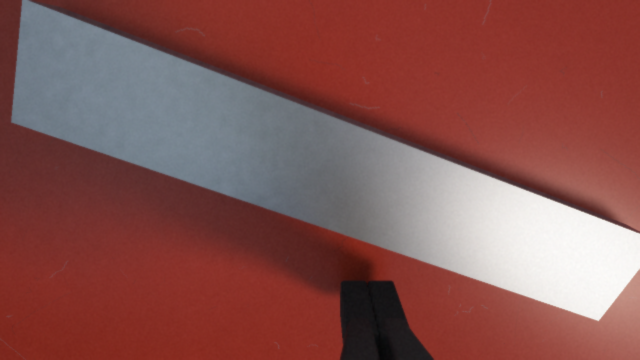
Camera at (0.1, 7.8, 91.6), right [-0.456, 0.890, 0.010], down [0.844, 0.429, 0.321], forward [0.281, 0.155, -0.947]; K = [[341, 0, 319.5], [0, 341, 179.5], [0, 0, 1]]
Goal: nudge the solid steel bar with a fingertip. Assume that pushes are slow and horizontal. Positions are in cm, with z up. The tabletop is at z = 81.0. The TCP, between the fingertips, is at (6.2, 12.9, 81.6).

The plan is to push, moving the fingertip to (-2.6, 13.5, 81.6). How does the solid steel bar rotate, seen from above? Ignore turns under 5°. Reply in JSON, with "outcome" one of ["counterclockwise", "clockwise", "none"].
{"outcome": "counterclockwise"}

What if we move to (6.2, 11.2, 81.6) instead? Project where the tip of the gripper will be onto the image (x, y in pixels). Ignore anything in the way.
(324, 279)
